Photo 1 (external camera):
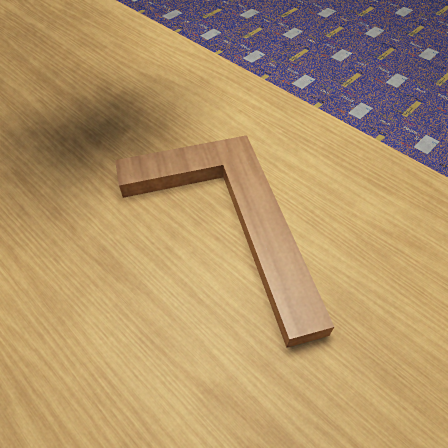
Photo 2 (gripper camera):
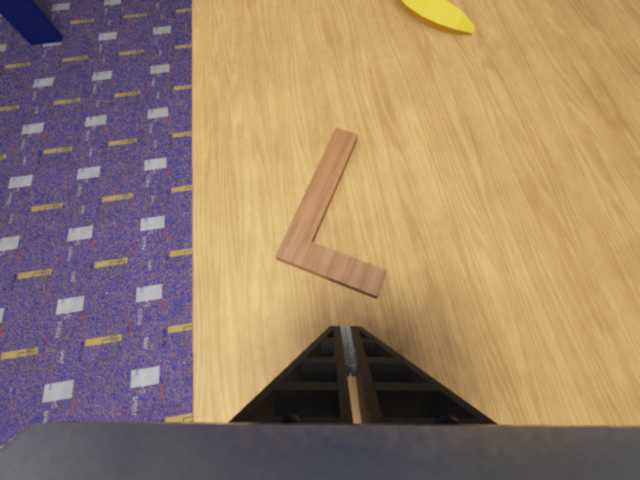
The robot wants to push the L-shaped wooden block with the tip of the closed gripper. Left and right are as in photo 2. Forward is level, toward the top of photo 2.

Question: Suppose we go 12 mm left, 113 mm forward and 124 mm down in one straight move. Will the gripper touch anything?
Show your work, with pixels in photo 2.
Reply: Path of the gripper's tip: (345, 331) to (320, 214)
Height above the table: 124 mm to -1 mm
After 149 mm, a finger hits the L-shaped wooden block at (315, 223).
Answer: Yes
